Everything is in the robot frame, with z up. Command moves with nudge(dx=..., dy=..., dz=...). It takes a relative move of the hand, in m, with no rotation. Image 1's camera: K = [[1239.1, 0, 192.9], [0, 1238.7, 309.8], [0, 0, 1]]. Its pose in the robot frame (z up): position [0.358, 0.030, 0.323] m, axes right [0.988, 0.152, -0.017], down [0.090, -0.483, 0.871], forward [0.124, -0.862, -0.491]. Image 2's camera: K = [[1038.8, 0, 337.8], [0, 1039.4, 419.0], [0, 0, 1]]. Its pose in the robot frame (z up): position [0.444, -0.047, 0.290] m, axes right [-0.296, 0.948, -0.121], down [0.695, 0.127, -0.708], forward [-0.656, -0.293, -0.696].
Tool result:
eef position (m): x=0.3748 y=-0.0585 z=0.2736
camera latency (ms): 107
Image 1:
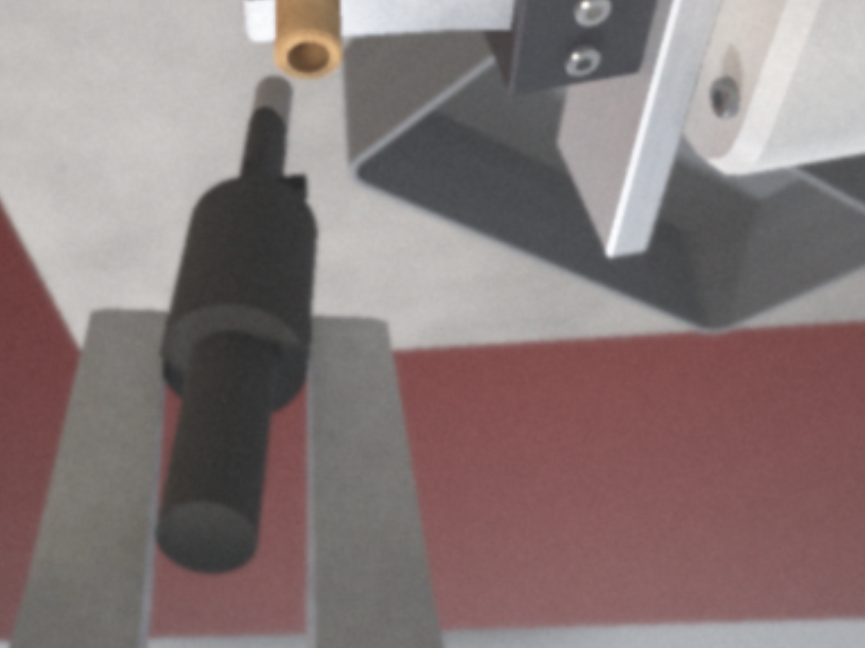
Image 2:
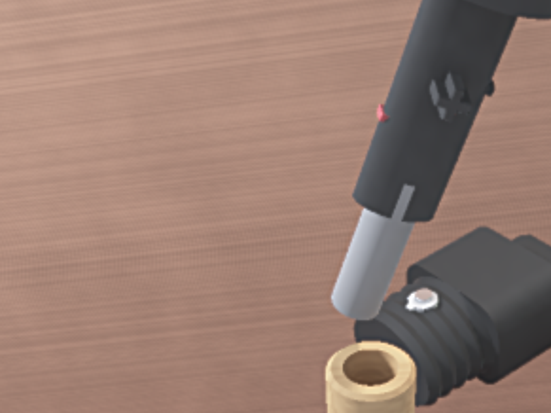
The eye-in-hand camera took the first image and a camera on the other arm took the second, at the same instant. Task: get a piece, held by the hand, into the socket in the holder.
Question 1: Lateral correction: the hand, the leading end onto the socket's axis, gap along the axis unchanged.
nudge(dx=0.0032, dy=0.0023, dz=-0.0001)
